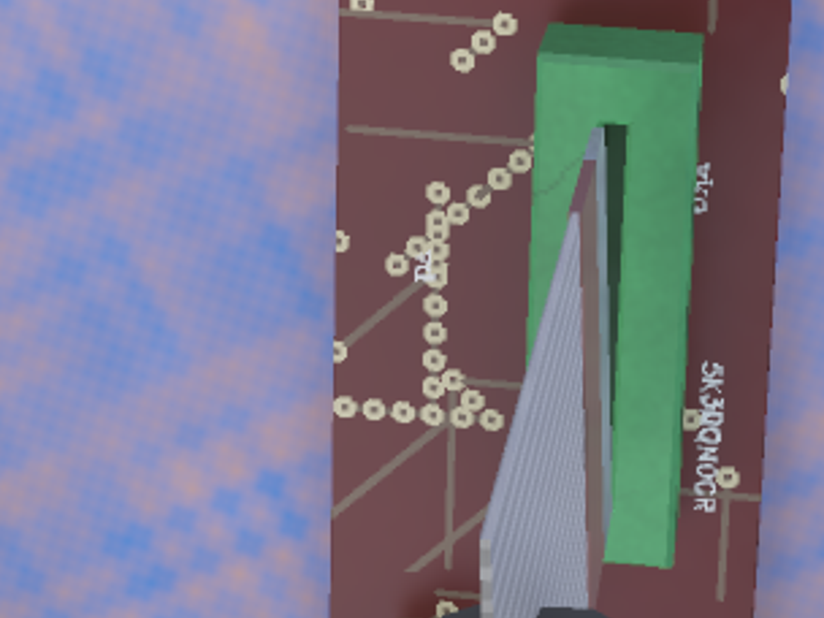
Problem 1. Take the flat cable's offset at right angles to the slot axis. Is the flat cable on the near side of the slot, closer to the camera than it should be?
Yes

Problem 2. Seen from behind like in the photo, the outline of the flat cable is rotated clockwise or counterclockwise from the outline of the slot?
counterclockwise

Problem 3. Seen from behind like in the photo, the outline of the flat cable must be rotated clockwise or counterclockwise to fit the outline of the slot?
clockwise
